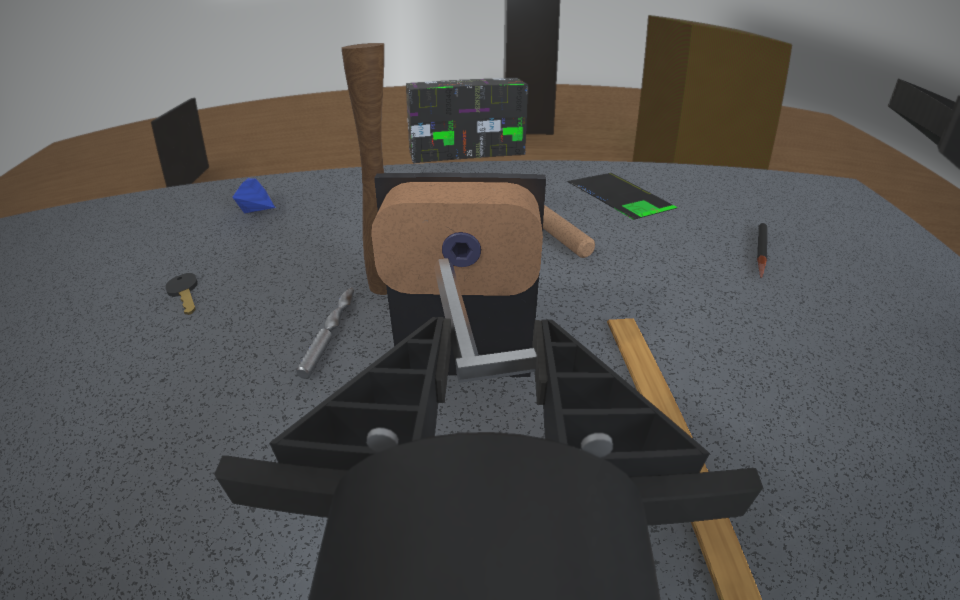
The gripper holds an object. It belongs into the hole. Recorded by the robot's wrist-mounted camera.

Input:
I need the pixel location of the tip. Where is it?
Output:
[443, 265]
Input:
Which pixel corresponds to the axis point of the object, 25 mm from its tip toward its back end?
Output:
[455, 313]
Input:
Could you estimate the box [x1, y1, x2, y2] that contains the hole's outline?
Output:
[452, 243, 470, 258]
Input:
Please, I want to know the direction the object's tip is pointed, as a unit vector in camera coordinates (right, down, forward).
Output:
[-0.20, -0.60, 0.78]
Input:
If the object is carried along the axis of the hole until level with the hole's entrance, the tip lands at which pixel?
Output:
[447, 244]
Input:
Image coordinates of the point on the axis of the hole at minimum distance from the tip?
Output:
[458, 272]
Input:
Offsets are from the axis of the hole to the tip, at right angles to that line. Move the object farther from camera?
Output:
Yes
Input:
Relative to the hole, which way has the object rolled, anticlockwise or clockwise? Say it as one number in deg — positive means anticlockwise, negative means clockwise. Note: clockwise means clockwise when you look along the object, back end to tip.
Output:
0
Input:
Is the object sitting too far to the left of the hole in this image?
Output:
Yes
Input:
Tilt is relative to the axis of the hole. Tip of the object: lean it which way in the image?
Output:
Right
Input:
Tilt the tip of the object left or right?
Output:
Right
